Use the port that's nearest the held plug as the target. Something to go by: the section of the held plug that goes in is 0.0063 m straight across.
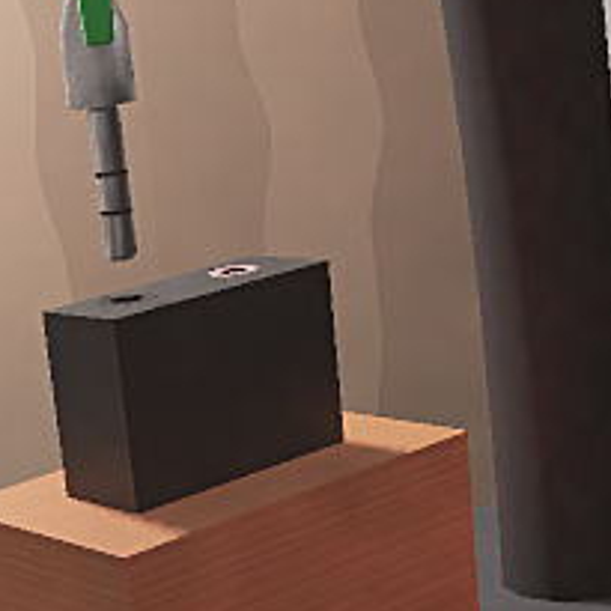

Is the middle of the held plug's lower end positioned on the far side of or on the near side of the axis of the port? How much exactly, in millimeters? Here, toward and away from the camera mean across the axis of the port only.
Unclear from this view: somewhere between 11.0 mm to the near side and 4.0 mm to the far side. A closer look or another angle would help.
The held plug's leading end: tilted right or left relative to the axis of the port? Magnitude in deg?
0°
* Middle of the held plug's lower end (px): (122, 259)
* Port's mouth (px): (127, 299)
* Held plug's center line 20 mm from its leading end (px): (109, 157)
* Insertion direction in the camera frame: [0.14, 0.95, 0.27]
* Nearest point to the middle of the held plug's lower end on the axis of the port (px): (122, 259)
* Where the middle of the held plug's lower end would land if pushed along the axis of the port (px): (126, 299)
